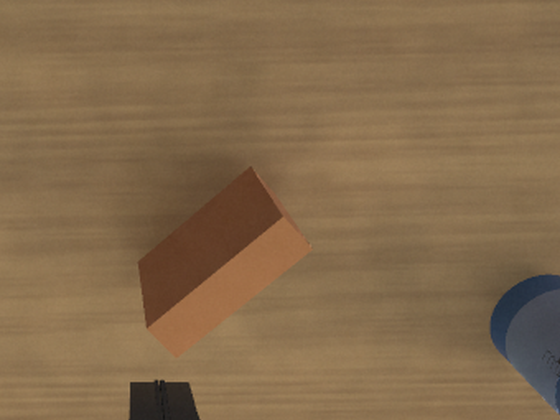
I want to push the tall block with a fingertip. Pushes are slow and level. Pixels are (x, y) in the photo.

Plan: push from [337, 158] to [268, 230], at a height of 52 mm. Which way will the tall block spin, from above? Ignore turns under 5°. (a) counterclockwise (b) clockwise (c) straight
c
